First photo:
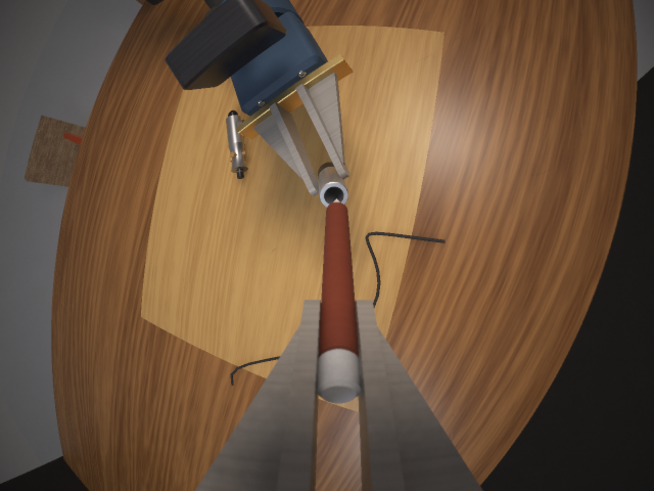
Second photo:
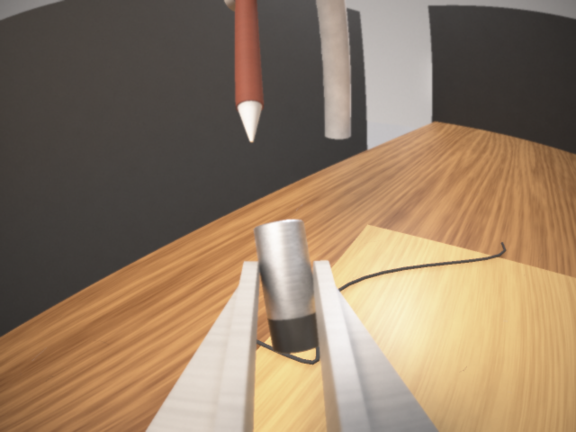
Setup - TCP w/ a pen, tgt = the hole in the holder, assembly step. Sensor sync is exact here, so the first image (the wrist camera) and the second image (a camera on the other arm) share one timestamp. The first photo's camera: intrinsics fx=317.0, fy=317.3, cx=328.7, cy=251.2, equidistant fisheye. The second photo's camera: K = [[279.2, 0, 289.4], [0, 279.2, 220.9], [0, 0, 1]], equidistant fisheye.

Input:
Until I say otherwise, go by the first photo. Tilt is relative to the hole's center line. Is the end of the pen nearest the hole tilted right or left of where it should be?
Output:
right
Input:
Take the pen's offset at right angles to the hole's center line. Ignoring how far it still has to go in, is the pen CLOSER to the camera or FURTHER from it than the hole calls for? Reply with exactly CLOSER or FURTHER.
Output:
CLOSER
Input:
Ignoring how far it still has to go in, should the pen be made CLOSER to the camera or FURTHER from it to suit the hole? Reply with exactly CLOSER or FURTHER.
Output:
FURTHER
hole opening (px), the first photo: (333, 195)
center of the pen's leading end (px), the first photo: (336, 200)
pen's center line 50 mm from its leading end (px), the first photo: (337, 261)
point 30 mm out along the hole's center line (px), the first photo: (338, 220)
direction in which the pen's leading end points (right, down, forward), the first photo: [0.02, -0.54, 0.84]
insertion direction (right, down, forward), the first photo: [-0.05, -0.54, 0.84]
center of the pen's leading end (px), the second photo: (251, 141)
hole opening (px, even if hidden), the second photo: (278, 224)
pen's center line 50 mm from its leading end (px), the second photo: (246, 30)
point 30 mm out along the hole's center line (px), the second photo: (265, 139)
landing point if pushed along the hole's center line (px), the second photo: (262, 223)
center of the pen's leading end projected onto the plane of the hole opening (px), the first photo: (333, 180)
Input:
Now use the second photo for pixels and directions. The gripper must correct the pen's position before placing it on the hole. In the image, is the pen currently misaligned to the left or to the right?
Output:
To the left
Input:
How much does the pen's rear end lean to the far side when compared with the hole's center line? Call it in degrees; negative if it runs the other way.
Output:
-2
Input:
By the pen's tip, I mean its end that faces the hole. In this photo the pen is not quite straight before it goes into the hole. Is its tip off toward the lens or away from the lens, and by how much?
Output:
Away from the lens, 2°
